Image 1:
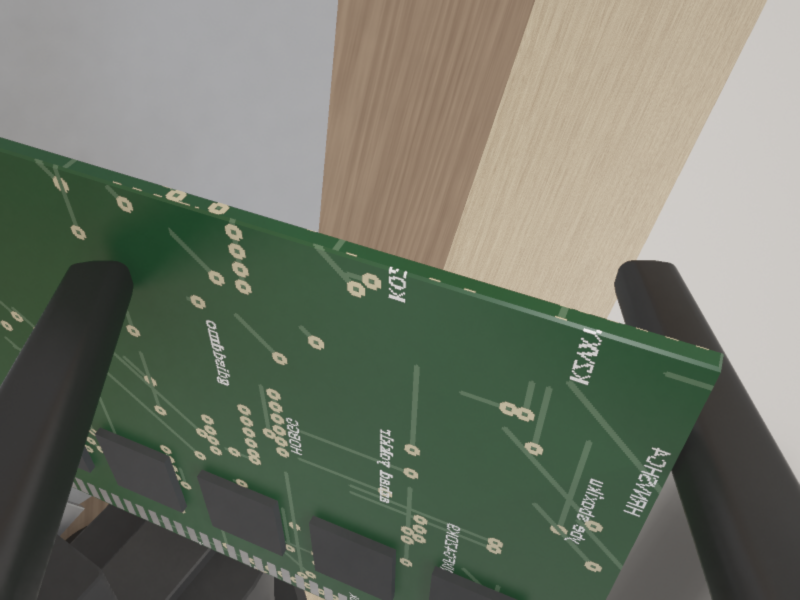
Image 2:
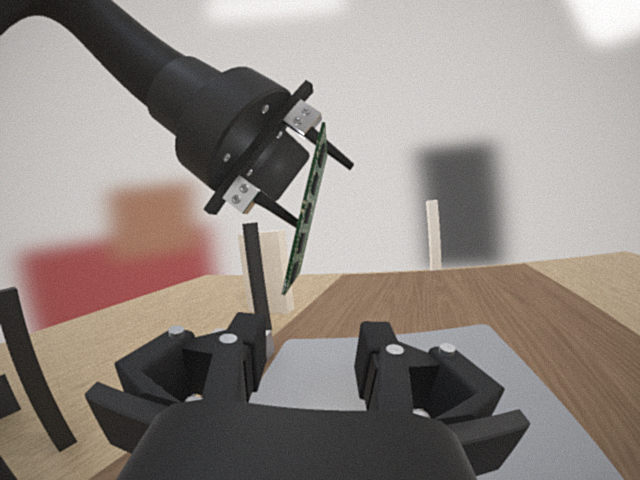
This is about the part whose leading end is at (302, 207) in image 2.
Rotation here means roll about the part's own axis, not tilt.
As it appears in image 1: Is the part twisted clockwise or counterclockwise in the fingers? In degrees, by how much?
Clockwise, 25°
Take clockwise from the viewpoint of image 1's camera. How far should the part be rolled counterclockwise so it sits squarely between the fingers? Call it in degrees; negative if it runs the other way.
25
